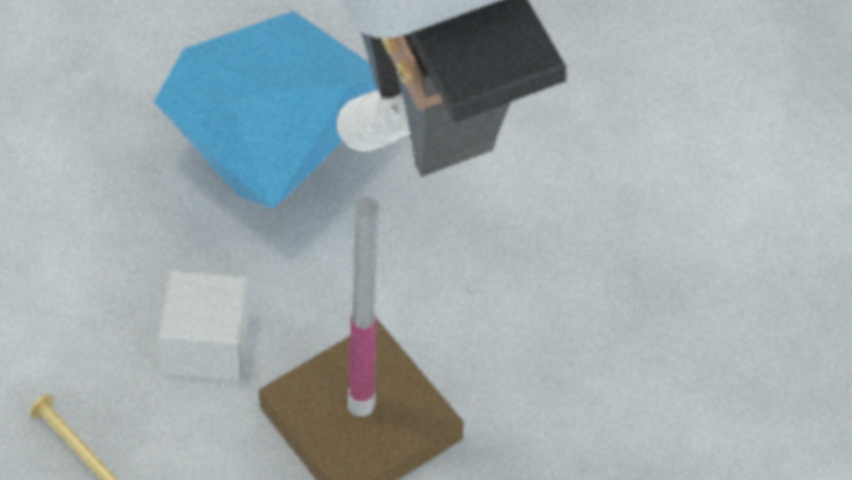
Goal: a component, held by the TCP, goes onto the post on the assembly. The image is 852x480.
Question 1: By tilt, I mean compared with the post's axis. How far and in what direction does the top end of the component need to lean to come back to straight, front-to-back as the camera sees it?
32° away from the camera
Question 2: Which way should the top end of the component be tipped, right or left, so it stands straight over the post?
It should be tipped left.
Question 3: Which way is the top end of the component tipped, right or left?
It's tipped right.
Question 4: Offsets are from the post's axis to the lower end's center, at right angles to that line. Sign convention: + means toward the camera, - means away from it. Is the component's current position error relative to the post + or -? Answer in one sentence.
The error is -.
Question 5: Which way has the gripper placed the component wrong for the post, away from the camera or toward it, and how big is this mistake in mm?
Away from the camera, 3 mm.
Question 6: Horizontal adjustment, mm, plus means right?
2 mm
